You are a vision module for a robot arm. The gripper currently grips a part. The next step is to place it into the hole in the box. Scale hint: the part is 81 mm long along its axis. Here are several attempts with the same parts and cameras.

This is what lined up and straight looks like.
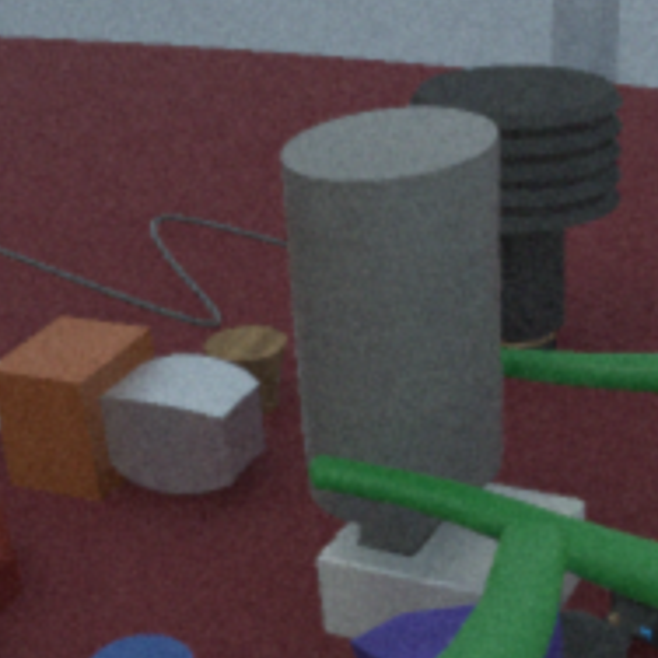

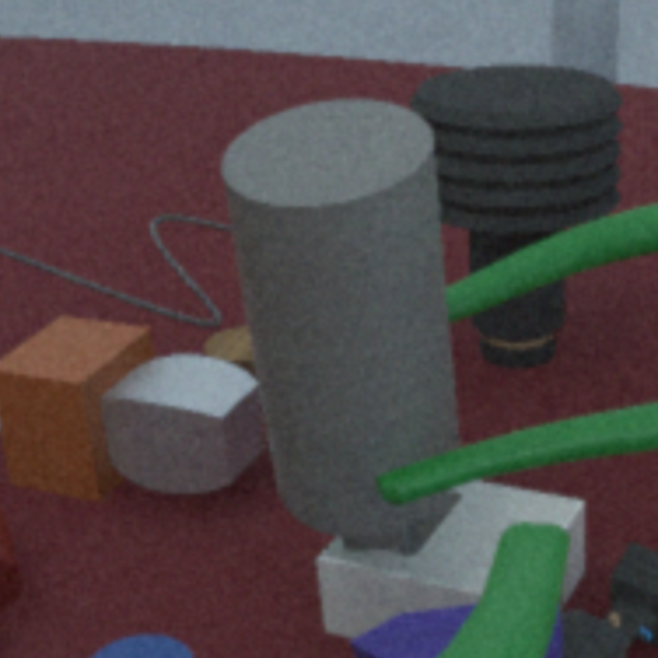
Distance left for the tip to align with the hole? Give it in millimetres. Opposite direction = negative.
-7.2
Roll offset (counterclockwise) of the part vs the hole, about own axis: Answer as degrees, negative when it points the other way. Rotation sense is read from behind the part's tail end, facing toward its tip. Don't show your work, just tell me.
24
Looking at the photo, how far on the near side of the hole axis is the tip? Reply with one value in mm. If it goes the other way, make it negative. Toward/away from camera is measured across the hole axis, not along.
1.2
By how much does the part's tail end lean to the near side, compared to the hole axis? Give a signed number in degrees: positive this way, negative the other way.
6
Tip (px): [376, 513]

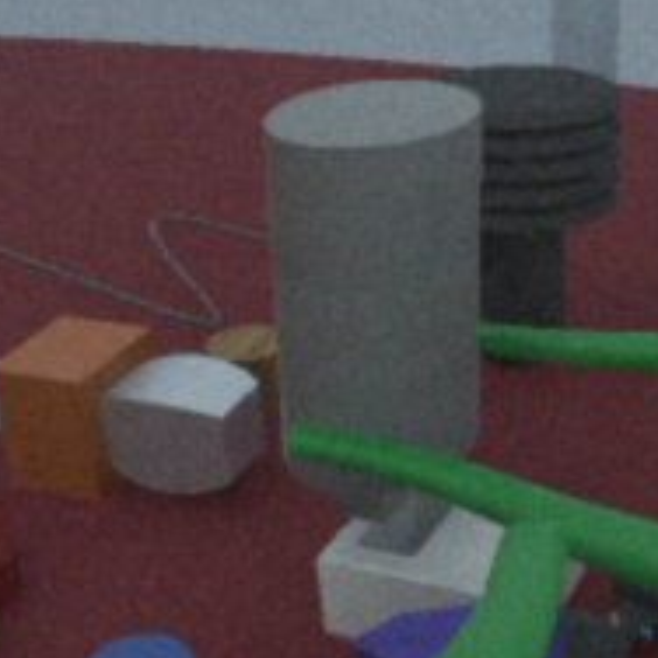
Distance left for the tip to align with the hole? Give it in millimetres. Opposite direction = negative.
-5.0
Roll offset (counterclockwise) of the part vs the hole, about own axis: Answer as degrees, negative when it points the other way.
0
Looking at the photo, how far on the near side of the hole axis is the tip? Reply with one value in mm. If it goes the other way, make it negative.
-3.1
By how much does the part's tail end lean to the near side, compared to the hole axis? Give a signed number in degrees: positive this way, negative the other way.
0
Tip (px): [384, 490]

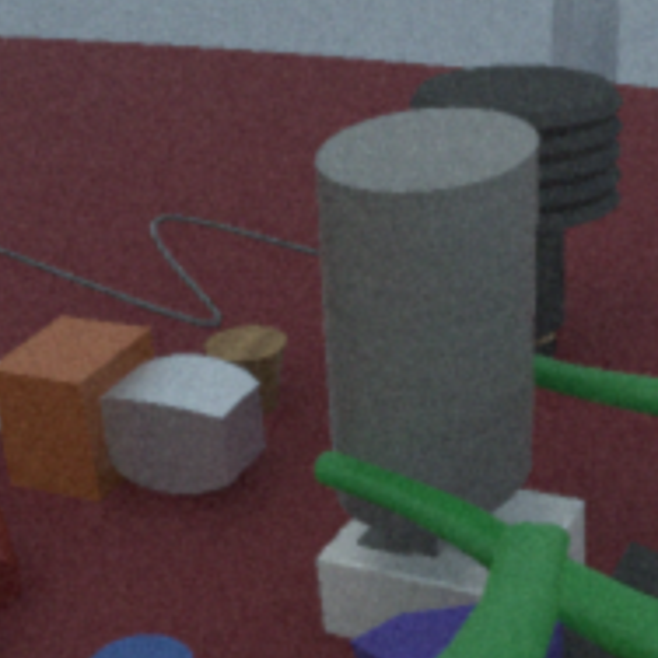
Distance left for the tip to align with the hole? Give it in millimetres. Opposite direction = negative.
5.4
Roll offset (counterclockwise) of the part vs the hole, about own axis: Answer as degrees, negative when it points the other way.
-2
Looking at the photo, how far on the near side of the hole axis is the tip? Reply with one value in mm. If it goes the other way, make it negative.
2.7
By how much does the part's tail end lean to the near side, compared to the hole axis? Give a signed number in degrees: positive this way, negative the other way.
2
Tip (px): [436, 521]

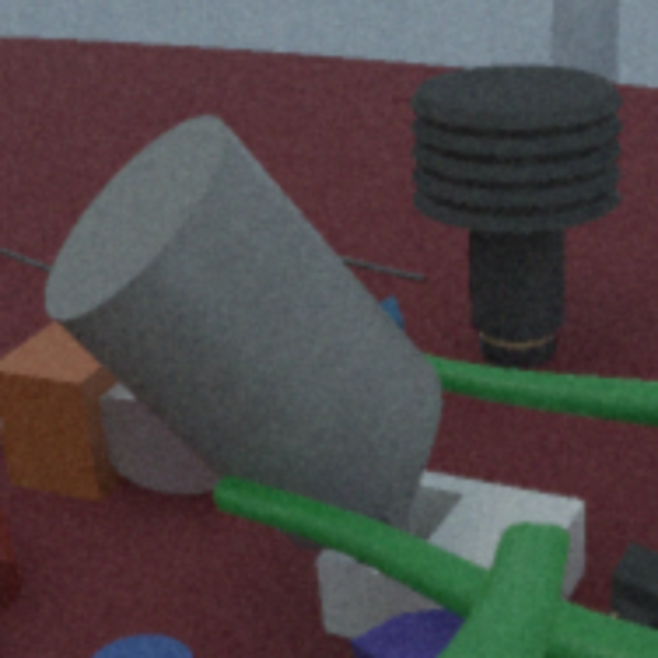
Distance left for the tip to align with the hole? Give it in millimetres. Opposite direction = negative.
-2.4
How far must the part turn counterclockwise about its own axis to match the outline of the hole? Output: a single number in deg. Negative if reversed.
0
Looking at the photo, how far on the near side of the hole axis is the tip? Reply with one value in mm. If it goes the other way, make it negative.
4.5
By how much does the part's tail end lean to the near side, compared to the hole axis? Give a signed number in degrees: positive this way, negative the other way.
14
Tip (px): [396, 487]

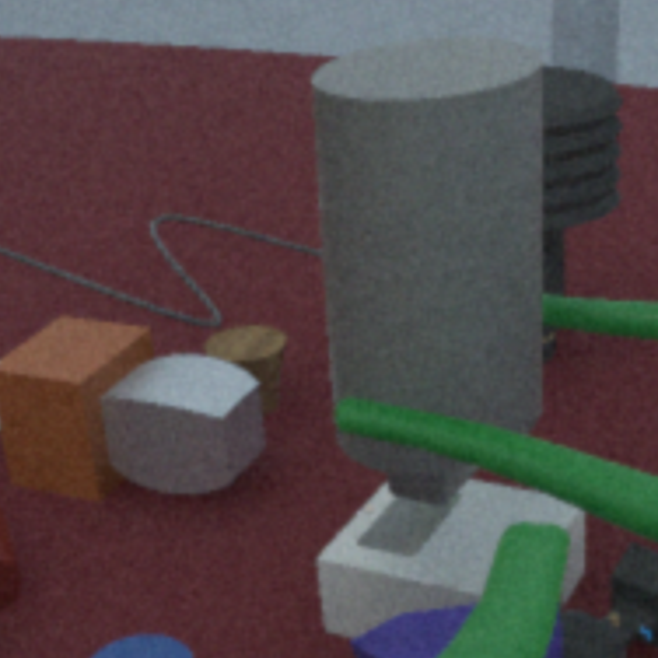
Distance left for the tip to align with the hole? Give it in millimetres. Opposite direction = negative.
7.2
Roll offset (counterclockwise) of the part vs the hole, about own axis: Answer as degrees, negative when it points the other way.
-2
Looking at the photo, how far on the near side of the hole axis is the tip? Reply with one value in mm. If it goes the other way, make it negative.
9.6
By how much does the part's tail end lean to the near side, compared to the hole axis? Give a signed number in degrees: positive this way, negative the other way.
0
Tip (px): [443, 471]

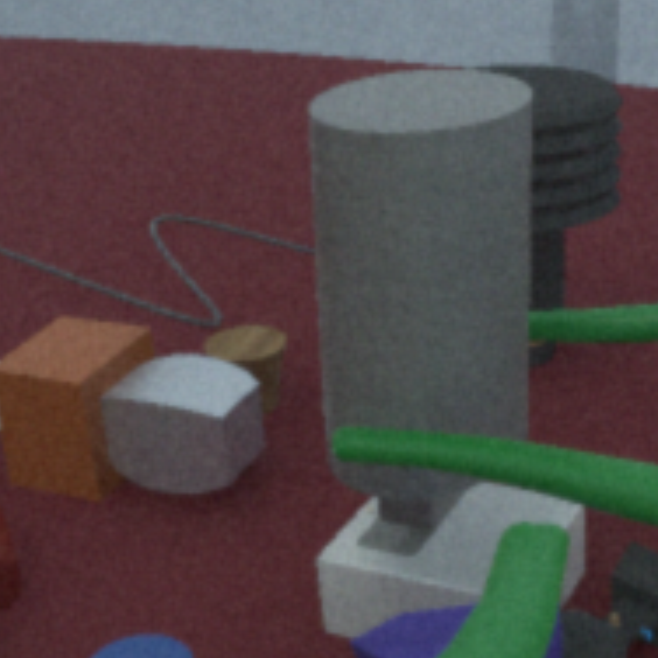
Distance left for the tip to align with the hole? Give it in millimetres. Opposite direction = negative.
4.5
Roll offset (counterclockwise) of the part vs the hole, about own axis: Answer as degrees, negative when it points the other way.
1
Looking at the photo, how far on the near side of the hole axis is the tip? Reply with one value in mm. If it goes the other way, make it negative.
8.1
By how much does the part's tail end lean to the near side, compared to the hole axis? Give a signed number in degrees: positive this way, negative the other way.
-1
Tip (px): [431, 497]

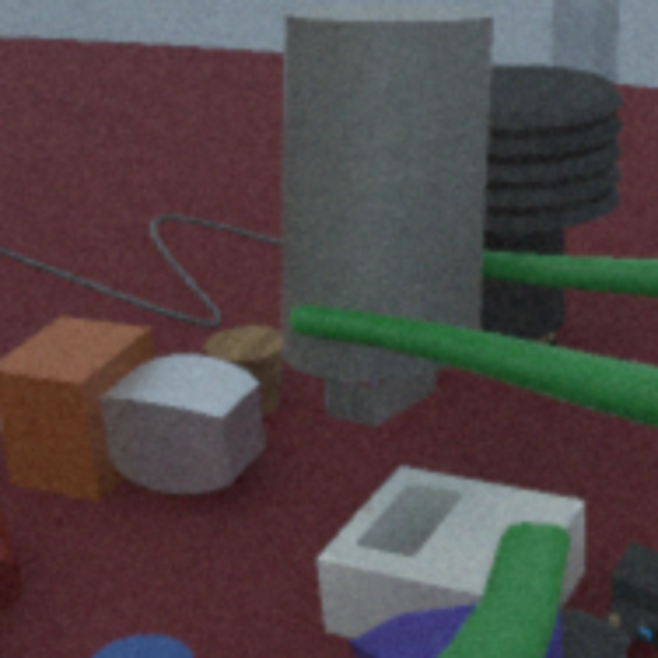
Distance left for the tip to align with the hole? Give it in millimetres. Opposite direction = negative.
-4.5
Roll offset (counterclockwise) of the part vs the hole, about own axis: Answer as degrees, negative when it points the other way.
-6
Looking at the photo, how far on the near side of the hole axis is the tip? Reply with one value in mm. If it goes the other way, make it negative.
-13.4
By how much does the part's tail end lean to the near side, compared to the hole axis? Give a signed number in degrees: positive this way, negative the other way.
-7
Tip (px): [381, 403]
